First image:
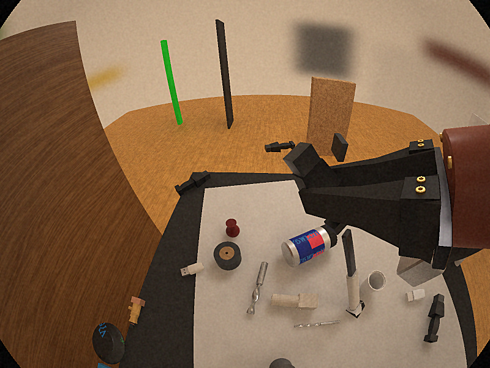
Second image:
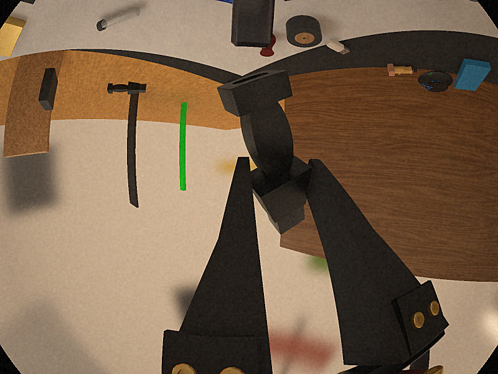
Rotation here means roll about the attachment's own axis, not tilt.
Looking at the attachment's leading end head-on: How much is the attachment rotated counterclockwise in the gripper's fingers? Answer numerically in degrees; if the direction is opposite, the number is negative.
23
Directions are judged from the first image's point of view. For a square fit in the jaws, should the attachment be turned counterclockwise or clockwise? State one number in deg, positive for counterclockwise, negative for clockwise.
23
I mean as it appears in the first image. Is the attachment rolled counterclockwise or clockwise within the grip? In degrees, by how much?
Clockwise, 23 degrees
